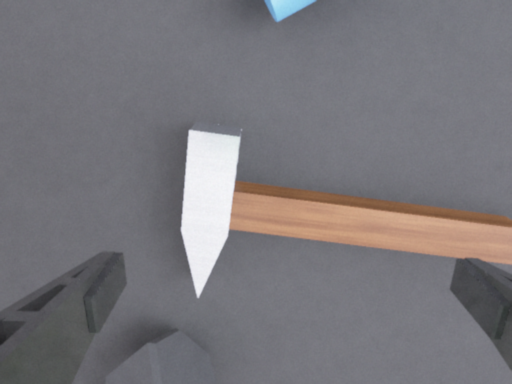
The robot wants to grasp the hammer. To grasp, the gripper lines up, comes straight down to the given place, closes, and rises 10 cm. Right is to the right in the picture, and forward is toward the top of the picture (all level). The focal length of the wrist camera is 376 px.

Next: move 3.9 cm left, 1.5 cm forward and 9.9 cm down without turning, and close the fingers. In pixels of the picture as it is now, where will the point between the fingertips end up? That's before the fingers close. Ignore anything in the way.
(197, 141)

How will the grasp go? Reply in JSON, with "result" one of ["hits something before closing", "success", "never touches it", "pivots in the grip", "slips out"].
{"result": "success"}

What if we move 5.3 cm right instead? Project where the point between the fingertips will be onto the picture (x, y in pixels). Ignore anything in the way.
(481, 271)
